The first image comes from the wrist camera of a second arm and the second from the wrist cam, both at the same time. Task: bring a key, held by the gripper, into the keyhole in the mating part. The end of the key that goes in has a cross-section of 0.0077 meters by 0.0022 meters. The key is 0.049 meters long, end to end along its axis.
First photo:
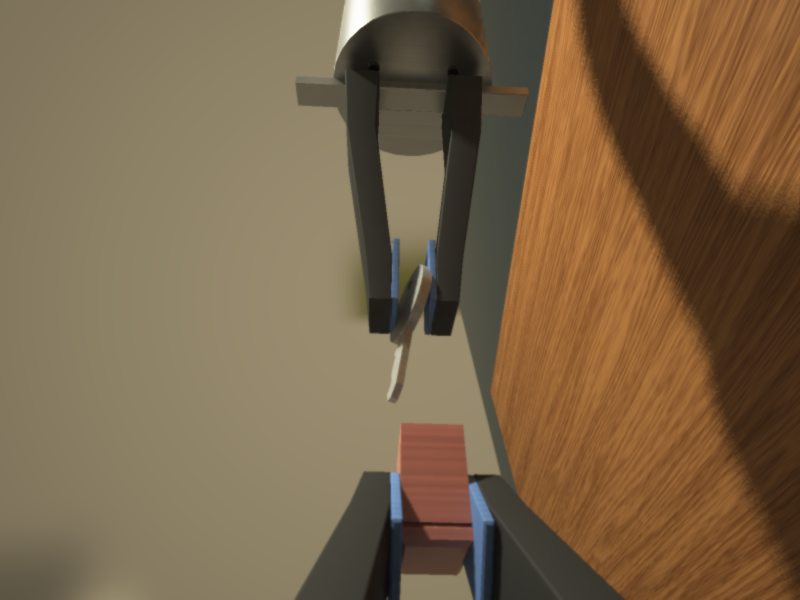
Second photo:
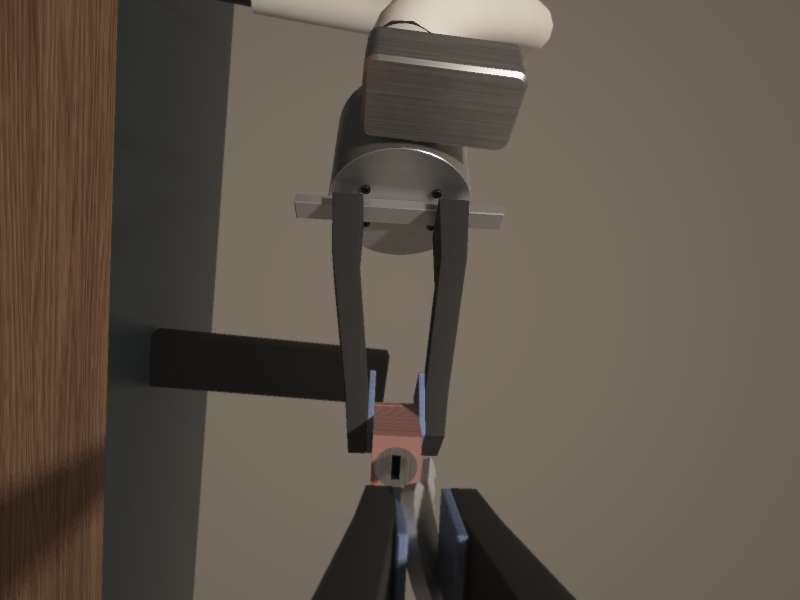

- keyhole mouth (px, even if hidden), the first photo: [428, 444]
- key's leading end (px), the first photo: [392, 400]
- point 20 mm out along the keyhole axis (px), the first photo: [426, 381]
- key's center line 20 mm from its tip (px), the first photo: [403, 343]
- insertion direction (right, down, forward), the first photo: [-0.01, 0.71, -0.70]
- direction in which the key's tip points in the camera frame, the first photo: [-0.15, 0.70, -0.70]
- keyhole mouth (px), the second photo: [395, 467]
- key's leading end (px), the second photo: [430, 465]
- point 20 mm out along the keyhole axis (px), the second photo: [397, 504]
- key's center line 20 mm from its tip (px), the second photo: [426, 503]
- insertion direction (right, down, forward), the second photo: [-0.03, -0.18, 0.98]
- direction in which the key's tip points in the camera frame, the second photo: [0.11, -0.17, 0.98]
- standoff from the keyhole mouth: 9 mm
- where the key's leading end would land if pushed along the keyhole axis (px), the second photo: [427, 450]
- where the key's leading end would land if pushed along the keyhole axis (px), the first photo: [392, 431]

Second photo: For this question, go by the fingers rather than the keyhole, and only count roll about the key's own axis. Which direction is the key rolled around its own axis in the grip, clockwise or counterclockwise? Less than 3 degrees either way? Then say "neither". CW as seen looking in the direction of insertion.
counterclockwise

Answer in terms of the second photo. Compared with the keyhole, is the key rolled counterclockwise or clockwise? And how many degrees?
19 degrees counterclockwise

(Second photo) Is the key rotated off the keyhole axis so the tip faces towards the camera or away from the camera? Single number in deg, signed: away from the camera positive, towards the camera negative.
1

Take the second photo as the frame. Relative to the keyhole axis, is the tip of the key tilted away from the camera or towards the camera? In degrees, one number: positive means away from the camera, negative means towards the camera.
1

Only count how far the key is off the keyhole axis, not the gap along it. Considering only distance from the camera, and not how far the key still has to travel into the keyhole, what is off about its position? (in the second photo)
It is too close to the camera

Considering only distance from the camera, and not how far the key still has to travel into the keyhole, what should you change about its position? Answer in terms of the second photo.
Move it farther from the camera

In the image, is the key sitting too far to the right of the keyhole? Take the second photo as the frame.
Yes

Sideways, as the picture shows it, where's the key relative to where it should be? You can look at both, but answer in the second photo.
Too far right

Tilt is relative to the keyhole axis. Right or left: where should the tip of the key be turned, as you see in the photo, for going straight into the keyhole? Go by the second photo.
left

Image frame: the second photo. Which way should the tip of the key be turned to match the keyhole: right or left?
Left

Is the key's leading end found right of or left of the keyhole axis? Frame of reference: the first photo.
left

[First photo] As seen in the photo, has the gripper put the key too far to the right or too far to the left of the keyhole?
It has put it too far to the left.

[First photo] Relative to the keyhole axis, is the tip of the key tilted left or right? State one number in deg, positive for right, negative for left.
-8

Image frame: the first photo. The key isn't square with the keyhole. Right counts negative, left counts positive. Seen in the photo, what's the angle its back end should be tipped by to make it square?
8°
